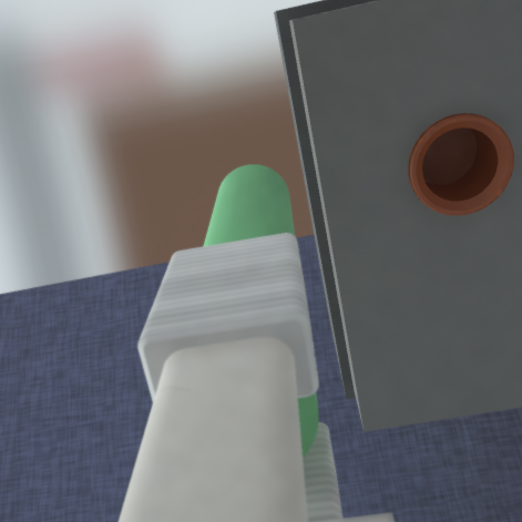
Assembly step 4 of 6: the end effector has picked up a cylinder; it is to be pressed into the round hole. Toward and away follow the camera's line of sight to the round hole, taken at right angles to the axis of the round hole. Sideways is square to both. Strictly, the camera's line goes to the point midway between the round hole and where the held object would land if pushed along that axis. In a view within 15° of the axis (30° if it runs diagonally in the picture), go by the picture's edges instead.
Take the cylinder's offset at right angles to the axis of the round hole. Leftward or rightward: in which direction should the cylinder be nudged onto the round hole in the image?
Rightward
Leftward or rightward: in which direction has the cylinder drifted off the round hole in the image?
Leftward
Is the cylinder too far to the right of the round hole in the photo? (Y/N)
N
